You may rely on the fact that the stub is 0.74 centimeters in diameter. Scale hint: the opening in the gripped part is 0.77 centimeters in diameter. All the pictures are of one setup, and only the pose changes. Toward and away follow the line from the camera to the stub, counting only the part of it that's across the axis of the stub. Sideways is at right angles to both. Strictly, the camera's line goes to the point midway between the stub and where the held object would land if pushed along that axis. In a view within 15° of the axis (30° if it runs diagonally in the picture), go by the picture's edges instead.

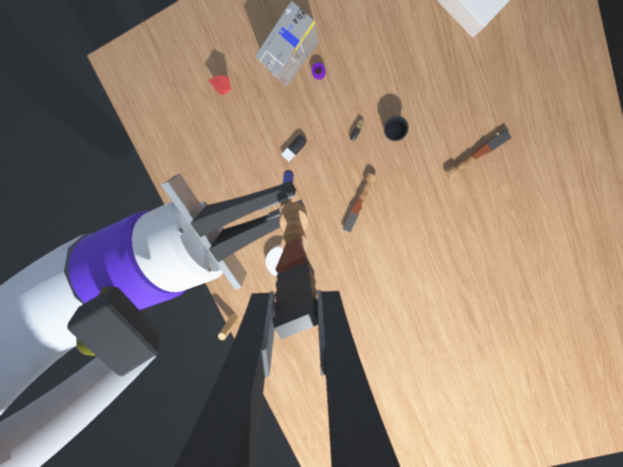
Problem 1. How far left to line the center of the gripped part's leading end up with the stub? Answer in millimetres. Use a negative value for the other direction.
+5.5
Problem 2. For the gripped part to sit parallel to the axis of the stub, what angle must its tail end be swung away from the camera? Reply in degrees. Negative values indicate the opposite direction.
+1
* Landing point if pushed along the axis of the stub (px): (293, 208)
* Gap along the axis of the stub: 10.5 mm

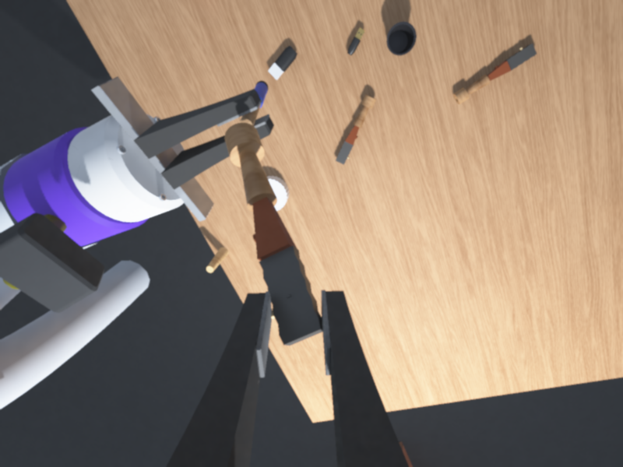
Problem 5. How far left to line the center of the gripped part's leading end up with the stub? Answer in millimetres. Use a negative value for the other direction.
0.0
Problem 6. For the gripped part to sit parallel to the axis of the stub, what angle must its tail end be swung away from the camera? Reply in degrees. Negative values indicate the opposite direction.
-12
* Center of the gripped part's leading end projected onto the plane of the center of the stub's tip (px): (245, 125)
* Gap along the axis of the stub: 14.7 mm

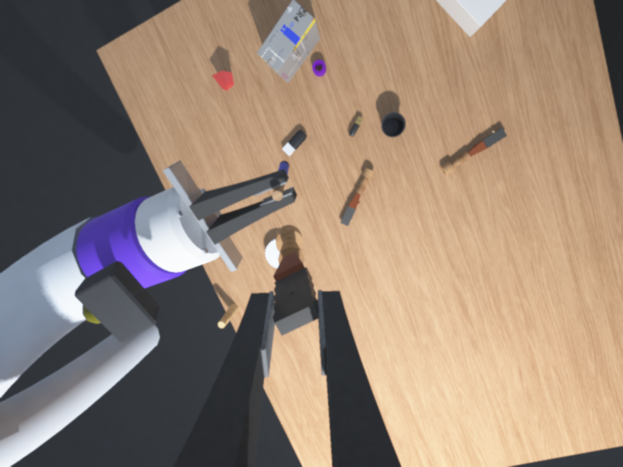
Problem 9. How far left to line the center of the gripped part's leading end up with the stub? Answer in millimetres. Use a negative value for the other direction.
+11.9
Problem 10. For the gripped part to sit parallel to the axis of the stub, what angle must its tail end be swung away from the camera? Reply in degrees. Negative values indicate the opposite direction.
+12
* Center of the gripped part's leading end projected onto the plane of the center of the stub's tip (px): (290, 218)
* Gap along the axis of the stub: 30.4 mm

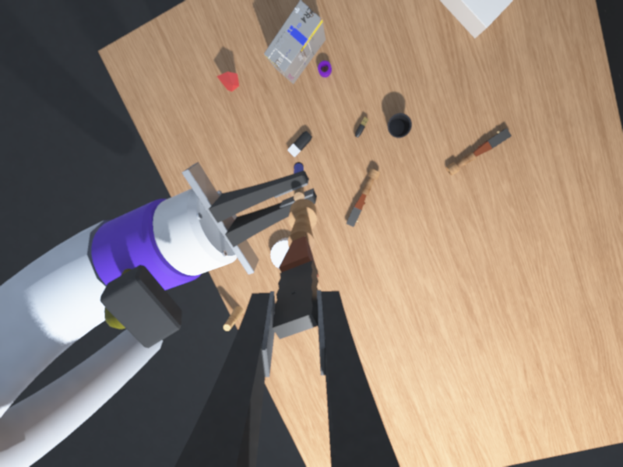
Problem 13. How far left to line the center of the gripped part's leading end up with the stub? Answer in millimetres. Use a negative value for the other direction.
+2.5
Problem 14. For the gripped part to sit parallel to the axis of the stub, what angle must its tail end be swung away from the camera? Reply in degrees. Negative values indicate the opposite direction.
0
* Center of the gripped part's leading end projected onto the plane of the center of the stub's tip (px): (302, 197)
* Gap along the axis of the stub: 26.0 mm

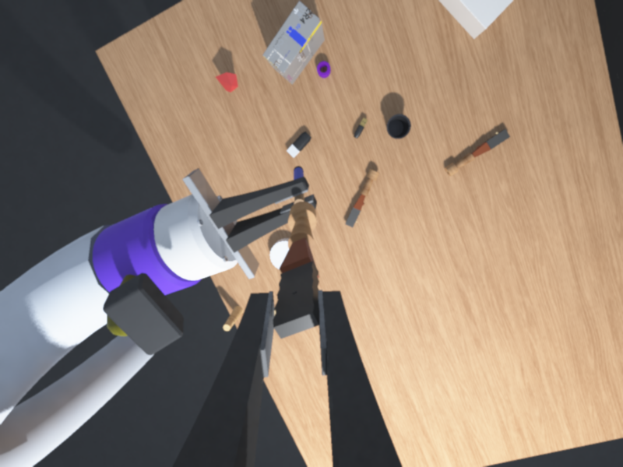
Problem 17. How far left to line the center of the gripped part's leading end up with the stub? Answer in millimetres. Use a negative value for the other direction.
+2.0
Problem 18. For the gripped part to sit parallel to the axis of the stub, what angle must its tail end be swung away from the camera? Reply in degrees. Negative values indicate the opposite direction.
+2
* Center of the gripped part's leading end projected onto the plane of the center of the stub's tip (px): (302, 199)
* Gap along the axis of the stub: 25.2 mm

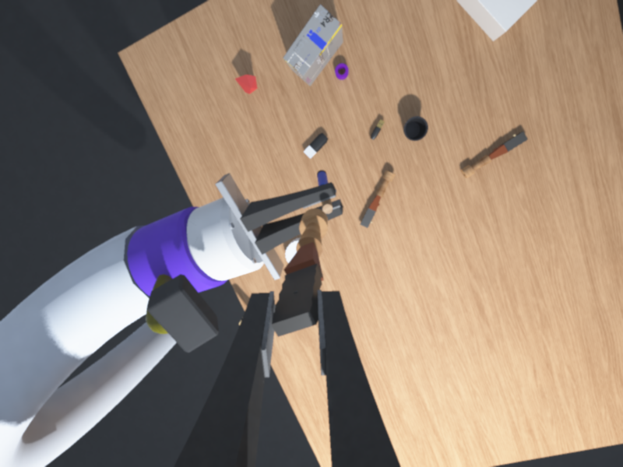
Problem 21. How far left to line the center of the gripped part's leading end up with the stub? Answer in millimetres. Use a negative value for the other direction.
-9.4
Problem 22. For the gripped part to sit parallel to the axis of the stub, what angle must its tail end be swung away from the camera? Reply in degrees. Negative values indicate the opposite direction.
+6
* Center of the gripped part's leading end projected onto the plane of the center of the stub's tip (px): (313, 202)
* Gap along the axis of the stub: 31.0 mm

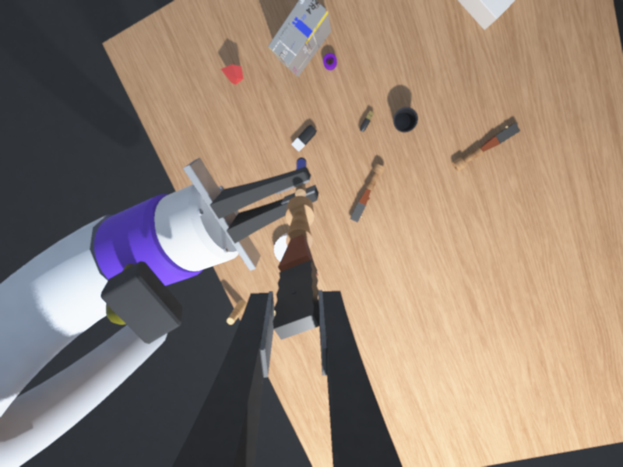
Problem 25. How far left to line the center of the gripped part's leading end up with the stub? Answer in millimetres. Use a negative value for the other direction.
0.0
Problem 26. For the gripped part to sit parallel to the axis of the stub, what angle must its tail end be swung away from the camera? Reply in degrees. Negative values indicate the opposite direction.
0
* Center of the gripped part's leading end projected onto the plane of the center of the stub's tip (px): (300, 194)
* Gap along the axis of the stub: 24.8 mm

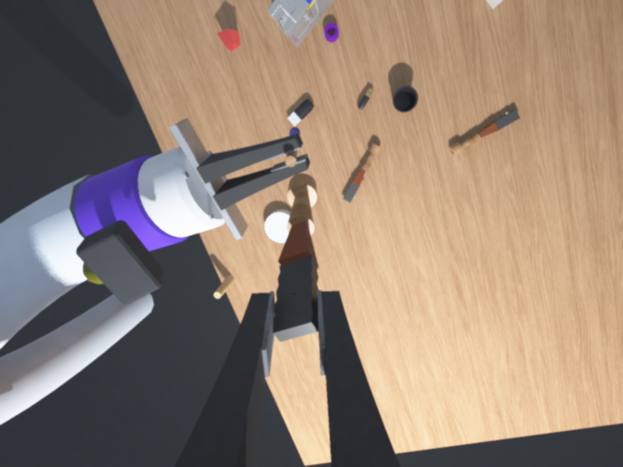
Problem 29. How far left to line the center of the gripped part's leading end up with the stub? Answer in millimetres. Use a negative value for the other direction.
+8.6
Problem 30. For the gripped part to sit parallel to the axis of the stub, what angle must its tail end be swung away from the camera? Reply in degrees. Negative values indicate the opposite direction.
-7
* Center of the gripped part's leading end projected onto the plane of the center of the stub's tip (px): (303, 169)
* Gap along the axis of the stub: 29.6 mm
